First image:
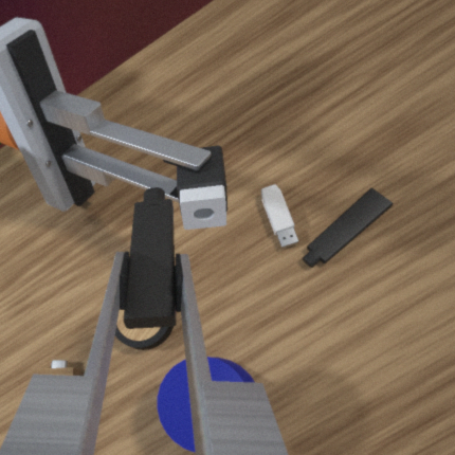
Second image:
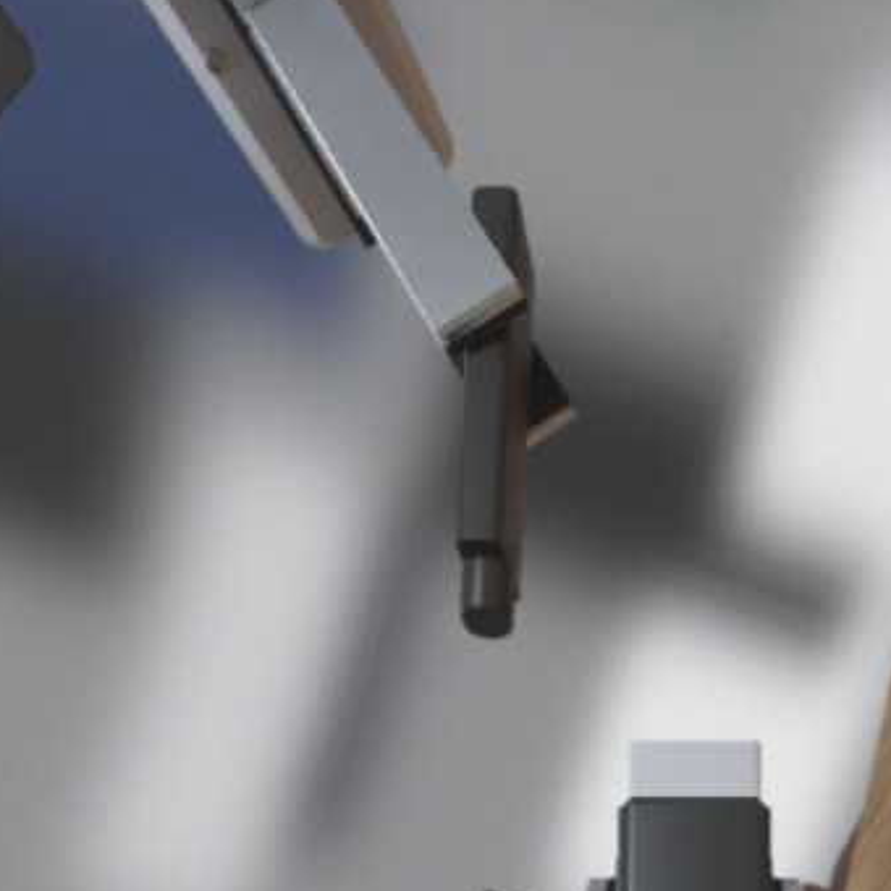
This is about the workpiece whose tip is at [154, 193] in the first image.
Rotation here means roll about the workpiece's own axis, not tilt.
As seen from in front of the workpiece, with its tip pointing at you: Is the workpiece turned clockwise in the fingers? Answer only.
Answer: Yes
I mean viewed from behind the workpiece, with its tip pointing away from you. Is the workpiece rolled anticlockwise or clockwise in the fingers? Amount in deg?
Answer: Anticlockwise, 10 deg
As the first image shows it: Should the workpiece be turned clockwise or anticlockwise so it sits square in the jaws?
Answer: Clockwise
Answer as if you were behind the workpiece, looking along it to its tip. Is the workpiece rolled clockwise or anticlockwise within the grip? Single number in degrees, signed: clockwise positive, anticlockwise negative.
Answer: -10
